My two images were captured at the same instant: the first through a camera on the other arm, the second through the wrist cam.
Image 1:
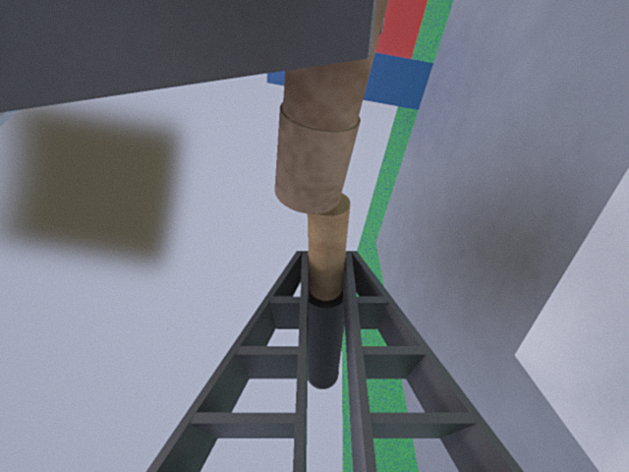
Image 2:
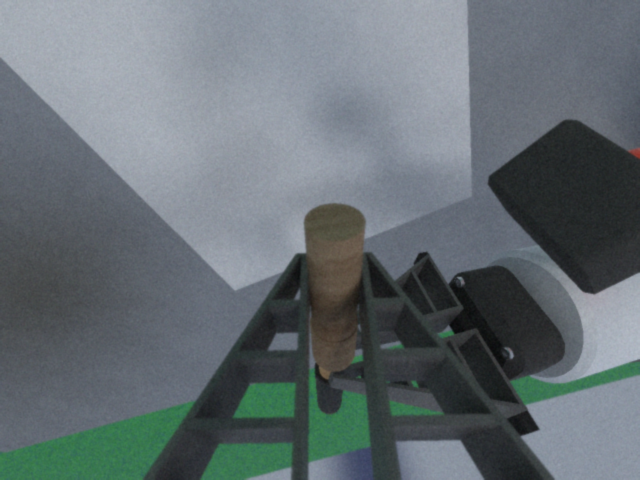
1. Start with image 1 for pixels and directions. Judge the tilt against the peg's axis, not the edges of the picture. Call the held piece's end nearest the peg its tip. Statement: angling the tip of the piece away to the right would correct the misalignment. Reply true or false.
true

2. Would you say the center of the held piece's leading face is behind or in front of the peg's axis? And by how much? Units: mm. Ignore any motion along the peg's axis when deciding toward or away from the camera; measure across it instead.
behind, 0.5 mm

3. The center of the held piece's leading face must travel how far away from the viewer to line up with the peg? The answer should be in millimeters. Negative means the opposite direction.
-0.5

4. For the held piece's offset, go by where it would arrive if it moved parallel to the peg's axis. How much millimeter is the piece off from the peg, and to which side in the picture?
4.6 mm to the left

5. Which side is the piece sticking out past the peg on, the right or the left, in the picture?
left

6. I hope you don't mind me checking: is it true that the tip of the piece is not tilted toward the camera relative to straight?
Yes

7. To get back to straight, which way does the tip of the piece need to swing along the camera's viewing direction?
Toward the camera

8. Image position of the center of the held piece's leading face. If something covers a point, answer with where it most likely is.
[307, 193]

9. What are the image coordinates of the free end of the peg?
[328, 202]

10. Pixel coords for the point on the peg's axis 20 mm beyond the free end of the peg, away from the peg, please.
[332, 108]

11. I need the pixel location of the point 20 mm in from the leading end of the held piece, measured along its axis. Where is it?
[323, 97]

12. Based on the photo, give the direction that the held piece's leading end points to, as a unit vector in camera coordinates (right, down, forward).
[-0.15, 0.69, 0.71]

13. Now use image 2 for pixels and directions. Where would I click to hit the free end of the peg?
[331, 340]

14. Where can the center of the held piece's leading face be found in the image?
[333, 351]

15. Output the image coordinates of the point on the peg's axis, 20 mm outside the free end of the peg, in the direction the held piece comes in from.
[331, 314]

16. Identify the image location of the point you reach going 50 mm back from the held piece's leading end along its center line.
[334, 237]

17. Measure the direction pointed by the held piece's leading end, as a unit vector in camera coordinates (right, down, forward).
[0.02, 0.74, 0.67]

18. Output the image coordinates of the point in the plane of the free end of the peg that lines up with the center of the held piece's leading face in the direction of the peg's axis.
[333, 353]

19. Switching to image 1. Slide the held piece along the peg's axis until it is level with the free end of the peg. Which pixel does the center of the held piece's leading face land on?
[307, 200]
